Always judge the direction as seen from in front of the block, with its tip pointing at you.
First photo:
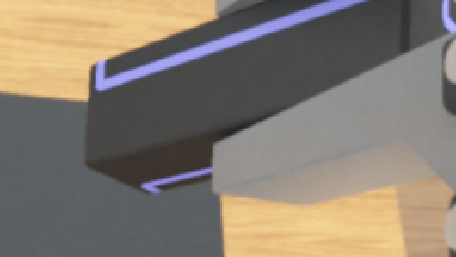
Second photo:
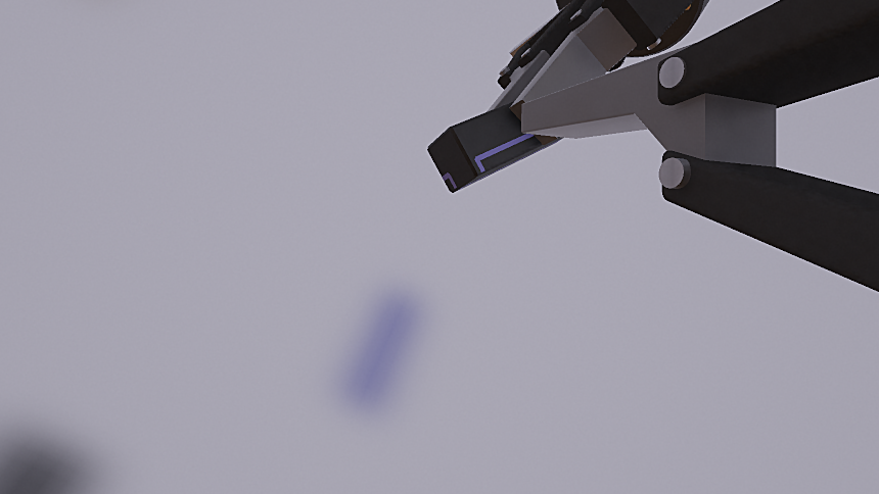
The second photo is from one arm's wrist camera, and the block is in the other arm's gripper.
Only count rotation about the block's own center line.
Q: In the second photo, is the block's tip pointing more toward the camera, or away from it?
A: Toward
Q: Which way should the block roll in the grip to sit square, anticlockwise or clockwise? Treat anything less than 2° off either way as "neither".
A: Clockwise
